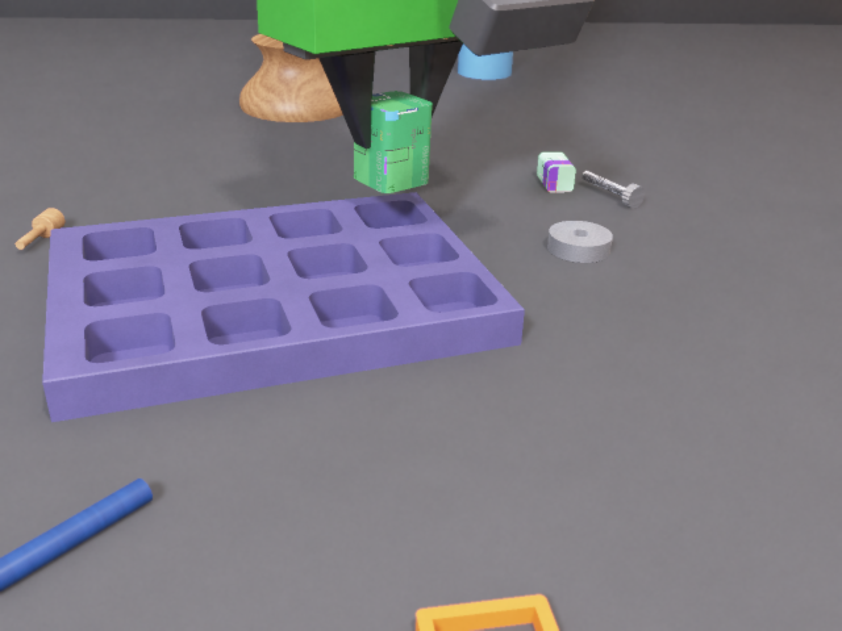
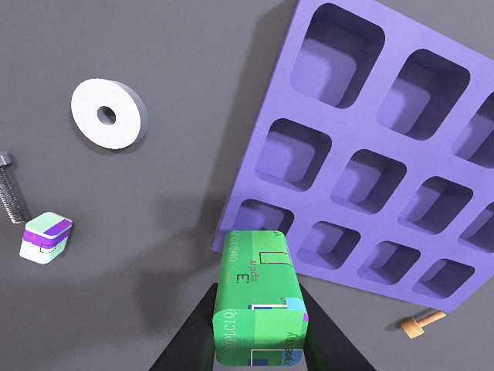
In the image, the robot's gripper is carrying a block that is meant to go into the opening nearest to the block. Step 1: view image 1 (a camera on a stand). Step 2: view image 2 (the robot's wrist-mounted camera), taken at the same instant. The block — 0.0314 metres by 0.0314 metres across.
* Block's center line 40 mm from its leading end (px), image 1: [392, 105]
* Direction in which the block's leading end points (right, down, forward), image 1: [-0.04, 0.87, 0.49]
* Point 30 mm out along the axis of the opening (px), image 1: [390, 160]
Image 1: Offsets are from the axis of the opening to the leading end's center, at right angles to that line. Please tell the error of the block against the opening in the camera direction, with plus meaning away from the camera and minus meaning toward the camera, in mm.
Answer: +8 mm
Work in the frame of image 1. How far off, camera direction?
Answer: 8 mm too far from the camera.
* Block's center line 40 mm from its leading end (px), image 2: [259, 333]
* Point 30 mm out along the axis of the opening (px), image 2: [266, 264]
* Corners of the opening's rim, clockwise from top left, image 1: [351, 205], [410, 199], [430, 222], [368, 229]
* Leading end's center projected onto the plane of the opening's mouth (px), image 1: [390, 208]
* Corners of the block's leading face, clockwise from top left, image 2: [224, 230], [285, 230], [281, 276], [226, 276]
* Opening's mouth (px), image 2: [261, 227]
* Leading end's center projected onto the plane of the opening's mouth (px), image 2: [253, 235]
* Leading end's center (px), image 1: [390, 179]
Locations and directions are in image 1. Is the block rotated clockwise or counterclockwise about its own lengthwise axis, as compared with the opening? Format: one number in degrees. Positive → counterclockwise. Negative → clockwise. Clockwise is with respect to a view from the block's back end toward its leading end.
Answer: 19
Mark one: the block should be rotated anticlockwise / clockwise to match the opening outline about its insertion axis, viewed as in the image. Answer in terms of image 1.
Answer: clockwise
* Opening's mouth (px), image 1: [390, 213]
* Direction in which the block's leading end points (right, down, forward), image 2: [0.00, -0.39, 0.92]
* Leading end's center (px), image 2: [254, 254]
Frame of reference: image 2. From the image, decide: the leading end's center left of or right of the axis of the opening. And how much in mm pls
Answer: Left, 5 mm
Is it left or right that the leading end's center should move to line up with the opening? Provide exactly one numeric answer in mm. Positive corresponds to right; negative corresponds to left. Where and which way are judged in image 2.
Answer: 5
